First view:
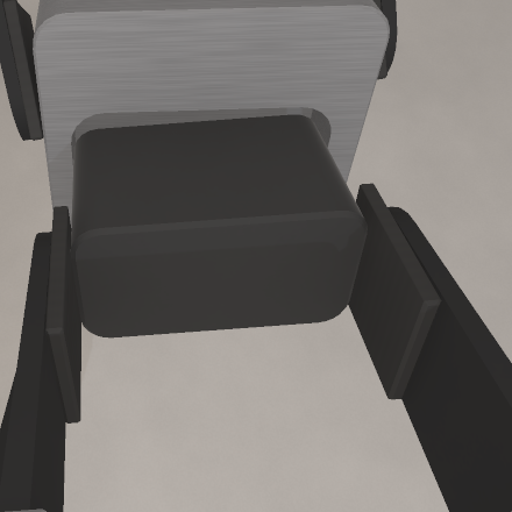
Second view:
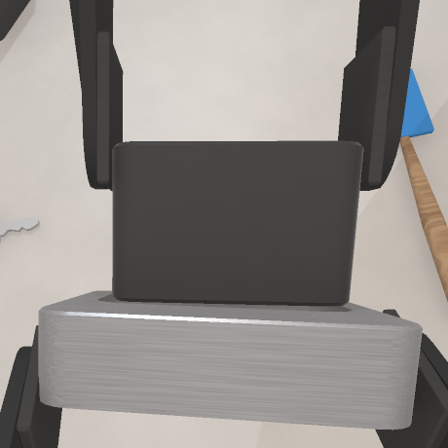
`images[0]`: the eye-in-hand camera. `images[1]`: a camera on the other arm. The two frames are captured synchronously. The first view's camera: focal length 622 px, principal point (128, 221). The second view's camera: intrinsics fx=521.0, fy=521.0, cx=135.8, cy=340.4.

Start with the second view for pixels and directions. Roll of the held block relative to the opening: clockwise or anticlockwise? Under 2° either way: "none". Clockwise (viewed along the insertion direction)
Anticlockwise
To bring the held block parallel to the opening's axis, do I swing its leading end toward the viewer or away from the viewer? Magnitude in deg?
2° toward
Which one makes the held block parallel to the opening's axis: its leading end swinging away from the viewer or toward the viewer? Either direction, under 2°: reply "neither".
Toward
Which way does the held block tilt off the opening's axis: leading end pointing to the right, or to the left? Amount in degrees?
1° right
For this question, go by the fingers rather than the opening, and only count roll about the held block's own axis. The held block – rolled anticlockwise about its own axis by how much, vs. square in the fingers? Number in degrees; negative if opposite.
0
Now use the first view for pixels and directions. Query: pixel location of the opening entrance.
(198, 172)
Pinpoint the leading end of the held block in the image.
(194, 175)
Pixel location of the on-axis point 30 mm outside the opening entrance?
(219, 282)
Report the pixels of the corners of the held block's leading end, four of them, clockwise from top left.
(75, 131), (315, 114), (299, 213), (88, 229)
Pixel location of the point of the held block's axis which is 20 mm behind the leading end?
(208, 241)
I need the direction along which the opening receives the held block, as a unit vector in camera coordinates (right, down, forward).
[-0.04, -0.68, 0.73]
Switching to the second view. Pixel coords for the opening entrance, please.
(219, 300)
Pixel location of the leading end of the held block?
(224, 296)
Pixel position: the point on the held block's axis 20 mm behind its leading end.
(229, 202)
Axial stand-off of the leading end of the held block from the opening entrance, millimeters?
1 mm
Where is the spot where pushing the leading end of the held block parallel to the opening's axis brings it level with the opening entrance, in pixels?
(224, 301)
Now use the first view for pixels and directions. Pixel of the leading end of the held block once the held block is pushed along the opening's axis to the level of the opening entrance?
(193, 172)
